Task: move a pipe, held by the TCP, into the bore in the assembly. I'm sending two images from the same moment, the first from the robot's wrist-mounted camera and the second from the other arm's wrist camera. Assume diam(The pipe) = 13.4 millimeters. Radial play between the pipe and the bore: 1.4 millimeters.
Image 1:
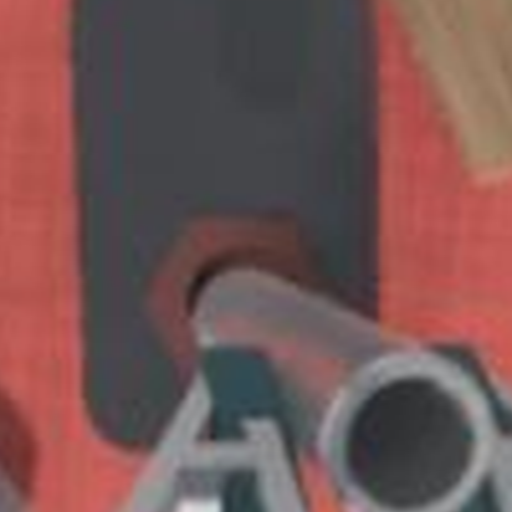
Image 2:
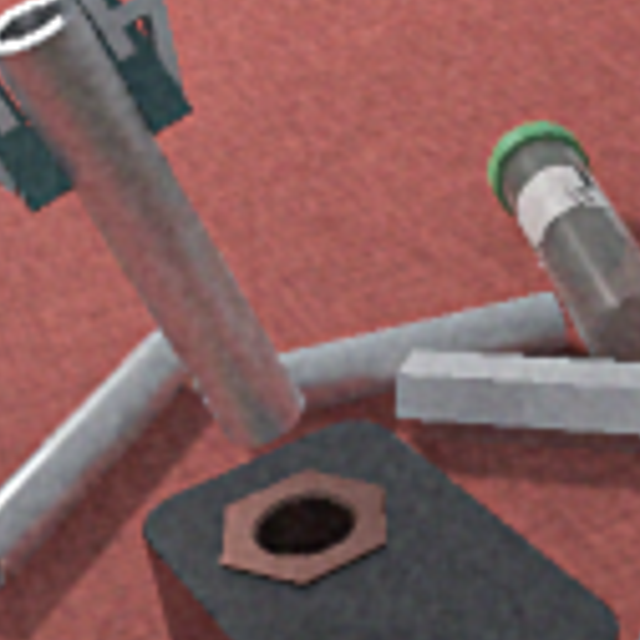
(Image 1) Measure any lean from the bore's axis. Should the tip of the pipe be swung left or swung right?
It should be swung right.

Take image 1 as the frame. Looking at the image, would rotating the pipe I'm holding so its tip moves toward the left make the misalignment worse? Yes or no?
Yes

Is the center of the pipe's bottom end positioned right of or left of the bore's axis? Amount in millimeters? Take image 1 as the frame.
right, 3.4 mm
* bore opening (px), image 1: (239, 302)
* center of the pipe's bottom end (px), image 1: (243, 317)
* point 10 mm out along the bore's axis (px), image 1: (231, 310)
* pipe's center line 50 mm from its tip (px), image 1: (332, 384)
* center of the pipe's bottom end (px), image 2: (264, 415)
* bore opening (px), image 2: (304, 523)
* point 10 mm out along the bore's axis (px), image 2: (295, 475)
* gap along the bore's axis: 23.6 mm
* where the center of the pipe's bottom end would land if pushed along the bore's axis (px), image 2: (288, 534)
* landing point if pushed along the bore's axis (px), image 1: (261, 299)

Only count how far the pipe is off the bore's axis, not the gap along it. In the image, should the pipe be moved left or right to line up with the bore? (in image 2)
Right

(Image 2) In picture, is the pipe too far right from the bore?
No
